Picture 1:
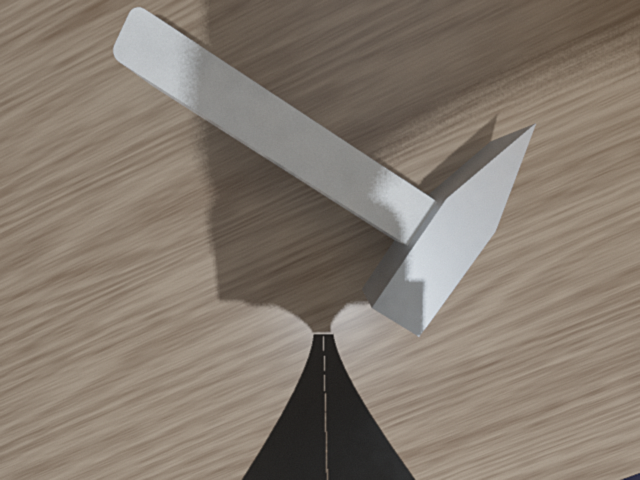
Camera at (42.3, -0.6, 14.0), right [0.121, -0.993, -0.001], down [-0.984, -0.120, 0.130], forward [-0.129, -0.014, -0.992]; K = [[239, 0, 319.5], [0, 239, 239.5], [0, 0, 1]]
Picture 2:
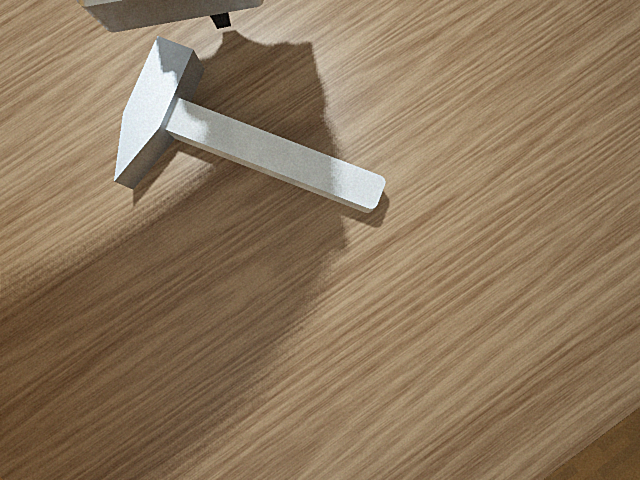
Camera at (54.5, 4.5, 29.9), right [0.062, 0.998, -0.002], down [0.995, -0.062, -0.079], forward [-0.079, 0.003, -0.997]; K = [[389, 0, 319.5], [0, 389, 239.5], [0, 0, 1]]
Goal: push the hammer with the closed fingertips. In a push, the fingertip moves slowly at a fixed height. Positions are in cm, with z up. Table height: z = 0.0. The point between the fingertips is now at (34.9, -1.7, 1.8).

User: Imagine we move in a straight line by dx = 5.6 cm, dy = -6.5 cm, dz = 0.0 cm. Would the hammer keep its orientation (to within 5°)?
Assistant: No

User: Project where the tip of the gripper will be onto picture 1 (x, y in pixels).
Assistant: (460, 261)
